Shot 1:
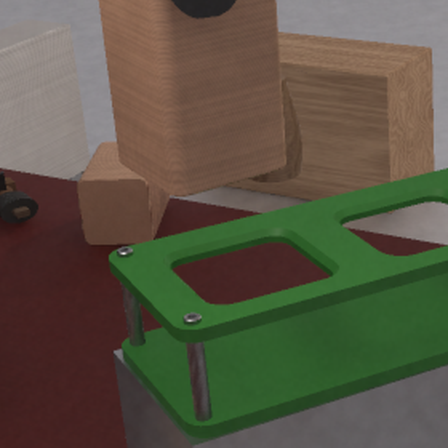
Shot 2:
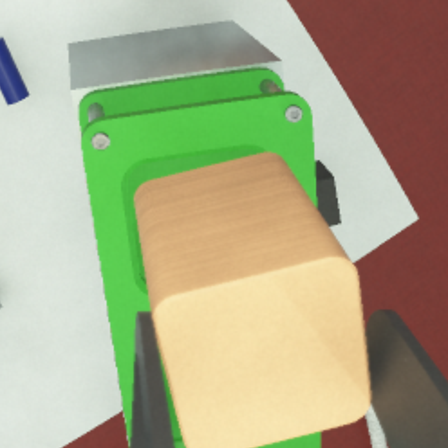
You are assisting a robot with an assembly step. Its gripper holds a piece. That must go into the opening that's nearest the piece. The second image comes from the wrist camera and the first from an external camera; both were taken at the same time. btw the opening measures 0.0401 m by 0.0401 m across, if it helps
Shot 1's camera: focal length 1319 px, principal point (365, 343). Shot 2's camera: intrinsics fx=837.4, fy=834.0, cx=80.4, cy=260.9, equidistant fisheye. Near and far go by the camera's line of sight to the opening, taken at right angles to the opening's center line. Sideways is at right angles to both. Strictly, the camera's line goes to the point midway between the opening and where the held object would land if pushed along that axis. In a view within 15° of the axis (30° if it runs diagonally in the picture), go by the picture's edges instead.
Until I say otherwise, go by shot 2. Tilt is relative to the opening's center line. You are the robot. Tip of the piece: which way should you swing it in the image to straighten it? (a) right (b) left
b
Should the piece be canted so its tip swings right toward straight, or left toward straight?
Left
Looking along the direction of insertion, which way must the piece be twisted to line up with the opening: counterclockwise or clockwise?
clockwise
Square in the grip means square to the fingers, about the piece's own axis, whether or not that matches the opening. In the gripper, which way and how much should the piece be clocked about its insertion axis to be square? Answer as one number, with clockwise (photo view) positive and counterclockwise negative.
15°
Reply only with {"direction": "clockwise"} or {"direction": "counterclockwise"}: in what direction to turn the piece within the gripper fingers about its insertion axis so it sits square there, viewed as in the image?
{"direction": "clockwise"}
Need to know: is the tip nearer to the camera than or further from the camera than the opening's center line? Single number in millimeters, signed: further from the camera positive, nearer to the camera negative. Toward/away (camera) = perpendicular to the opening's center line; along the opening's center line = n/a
-11
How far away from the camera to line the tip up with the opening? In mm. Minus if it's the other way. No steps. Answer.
+11
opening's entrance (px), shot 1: (249, 263)
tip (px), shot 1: (202, 163)
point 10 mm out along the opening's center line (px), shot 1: (247, 233)
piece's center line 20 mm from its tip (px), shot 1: (195, 95)
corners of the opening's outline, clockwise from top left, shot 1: (163, 256), (280, 227), (340, 271), (215, 305)
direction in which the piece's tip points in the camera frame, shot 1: [0.03, 0.87, 0.49]
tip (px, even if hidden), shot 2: (222, 235)
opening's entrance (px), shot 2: (203, 223)
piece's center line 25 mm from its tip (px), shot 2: (239, 282)
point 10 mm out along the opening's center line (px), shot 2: (209, 237)
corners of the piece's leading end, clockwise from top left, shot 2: (132, 186), (281, 149), (304, 281), (166, 315)
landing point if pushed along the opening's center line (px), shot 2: (199, 185)
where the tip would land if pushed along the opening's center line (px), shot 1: (214, 273)
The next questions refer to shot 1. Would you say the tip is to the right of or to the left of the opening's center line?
left
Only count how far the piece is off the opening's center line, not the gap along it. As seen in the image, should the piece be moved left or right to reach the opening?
Right
